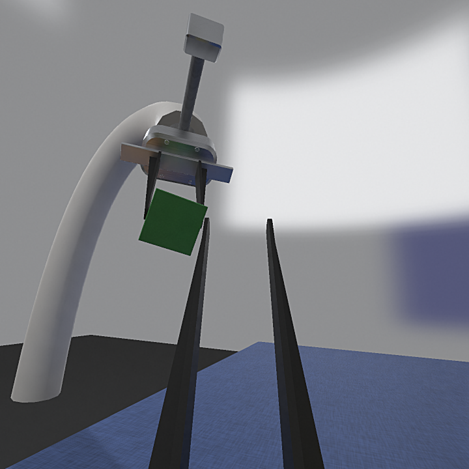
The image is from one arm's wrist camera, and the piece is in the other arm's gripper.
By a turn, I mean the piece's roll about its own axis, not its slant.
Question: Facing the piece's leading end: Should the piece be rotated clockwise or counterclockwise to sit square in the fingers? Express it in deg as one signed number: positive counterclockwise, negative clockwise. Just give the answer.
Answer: 9.6
